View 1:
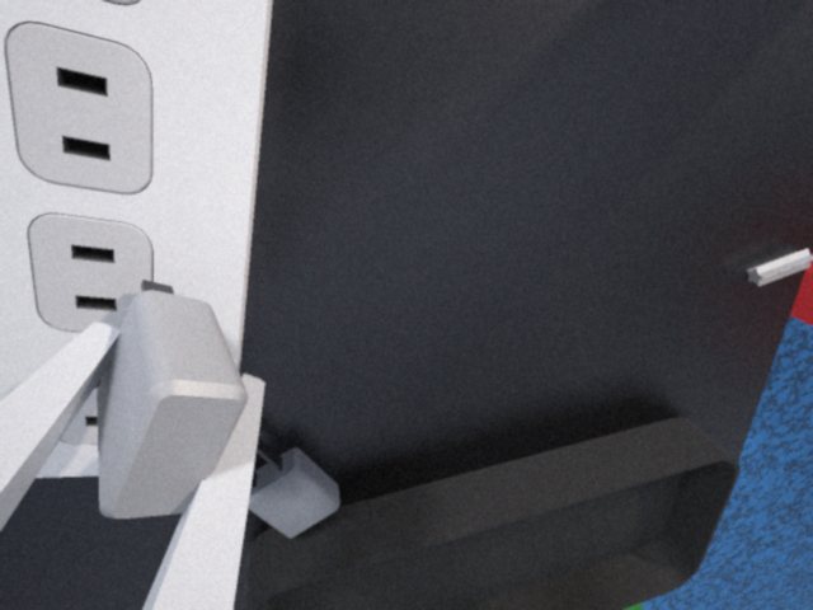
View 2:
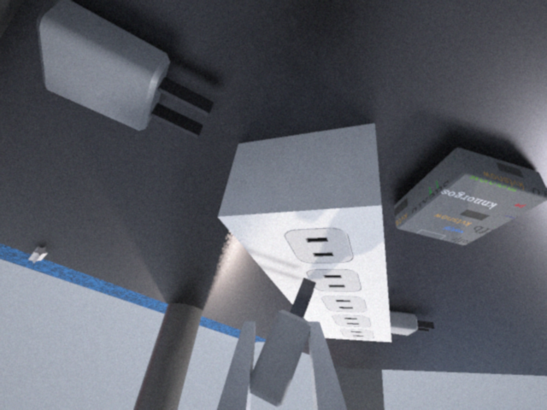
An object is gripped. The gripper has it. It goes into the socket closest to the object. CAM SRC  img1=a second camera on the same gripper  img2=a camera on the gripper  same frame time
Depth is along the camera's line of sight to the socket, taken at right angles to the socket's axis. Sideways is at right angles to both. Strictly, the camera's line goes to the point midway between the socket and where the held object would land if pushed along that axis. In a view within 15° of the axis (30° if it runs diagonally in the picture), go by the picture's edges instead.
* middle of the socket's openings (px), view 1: x=94, y=279
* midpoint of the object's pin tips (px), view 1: x=147, y=307
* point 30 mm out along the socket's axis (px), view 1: x=34, y=348
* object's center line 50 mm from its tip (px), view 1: x=177, y=455
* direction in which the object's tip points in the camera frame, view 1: [-0.53, -0.47, 0.71]
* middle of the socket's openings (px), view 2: x=334, y=281
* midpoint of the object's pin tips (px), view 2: x=309, y=283
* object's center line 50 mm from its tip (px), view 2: x=265, y=395
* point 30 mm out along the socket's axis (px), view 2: x=333, y=347
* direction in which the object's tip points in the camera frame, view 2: [0.40, -0.80, 0.45]
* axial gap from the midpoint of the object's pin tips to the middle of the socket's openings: 3 mm
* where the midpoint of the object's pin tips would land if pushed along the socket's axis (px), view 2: x=309, y=277
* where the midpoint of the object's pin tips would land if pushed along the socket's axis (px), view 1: x=150, y=301
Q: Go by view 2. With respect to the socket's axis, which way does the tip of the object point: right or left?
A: right
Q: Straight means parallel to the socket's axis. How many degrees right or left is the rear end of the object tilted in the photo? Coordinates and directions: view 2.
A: 17° left.
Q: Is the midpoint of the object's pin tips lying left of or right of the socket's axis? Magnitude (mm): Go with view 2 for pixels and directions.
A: left, 12 mm
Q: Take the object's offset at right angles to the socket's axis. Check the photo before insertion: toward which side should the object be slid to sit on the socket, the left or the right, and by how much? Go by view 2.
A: The right, 12 mm
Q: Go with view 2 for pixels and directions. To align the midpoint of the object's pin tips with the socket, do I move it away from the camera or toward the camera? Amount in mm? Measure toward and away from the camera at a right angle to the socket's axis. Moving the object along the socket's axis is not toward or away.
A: away, 2 mm
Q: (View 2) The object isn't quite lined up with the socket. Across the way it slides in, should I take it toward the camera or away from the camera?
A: away
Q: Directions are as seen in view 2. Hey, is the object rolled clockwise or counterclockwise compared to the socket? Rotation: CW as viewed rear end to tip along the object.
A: clockwise
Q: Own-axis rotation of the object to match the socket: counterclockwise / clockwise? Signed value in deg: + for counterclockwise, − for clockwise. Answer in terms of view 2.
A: 17
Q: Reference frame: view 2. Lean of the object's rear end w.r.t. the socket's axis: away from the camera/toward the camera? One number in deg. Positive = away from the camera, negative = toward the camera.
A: 3
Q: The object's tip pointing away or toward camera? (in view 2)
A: toward
